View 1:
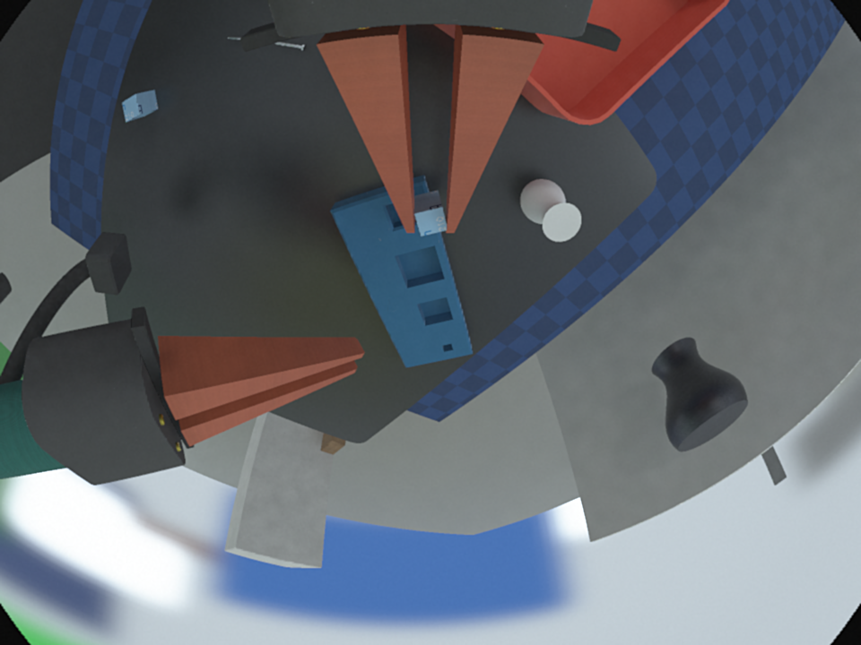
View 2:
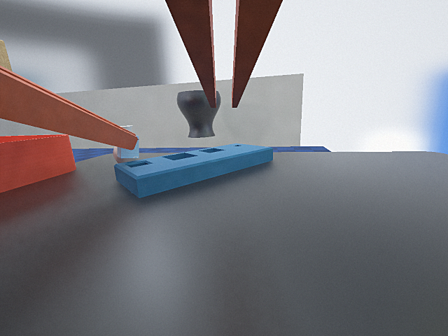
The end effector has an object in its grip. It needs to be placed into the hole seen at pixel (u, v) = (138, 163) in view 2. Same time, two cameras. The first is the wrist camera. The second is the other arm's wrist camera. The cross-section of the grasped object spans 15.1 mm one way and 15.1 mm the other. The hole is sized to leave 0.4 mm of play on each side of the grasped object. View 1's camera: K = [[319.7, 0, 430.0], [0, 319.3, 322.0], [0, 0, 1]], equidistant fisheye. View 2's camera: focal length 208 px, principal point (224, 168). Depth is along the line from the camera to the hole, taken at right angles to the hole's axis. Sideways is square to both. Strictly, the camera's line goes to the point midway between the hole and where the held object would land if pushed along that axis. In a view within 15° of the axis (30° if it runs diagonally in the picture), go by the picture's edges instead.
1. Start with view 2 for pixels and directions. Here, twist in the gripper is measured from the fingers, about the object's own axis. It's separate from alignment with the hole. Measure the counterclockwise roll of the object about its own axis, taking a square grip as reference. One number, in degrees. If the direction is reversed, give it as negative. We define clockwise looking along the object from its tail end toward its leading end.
12

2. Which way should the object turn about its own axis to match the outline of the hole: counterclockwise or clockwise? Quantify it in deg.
counterclockwise, 2°

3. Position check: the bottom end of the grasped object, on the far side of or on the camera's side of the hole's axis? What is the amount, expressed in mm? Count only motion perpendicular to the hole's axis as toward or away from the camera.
far side, 15.5 mm

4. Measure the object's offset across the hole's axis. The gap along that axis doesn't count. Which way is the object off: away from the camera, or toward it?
away

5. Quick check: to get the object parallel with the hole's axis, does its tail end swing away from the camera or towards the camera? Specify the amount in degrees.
towards, 4°

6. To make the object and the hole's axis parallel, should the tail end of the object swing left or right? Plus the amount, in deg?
left, 8°

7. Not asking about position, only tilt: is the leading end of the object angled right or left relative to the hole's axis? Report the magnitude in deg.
left, 8°

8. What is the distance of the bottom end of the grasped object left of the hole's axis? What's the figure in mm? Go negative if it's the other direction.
8.0

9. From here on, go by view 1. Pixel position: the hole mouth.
(401, 214)

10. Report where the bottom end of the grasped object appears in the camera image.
(427, 204)

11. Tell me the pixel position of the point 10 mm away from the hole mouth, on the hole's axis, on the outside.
(401, 220)

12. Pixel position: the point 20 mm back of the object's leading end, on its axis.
(431, 221)

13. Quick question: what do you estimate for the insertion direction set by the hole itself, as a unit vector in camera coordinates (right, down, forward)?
[-0.04, -0.67, 0.75]

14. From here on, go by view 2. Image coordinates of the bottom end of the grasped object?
(128, 157)

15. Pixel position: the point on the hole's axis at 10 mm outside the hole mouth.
(137, 152)

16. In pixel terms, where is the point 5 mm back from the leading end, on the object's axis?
(127, 152)

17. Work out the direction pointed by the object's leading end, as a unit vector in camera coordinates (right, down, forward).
[-0.06, 0.99, 0.14]

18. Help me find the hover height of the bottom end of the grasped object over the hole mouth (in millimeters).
4.0 mm

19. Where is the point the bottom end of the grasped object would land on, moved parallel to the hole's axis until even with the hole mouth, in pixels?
(128, 161)

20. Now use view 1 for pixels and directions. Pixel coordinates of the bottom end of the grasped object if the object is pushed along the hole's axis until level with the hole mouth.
(427, 201)
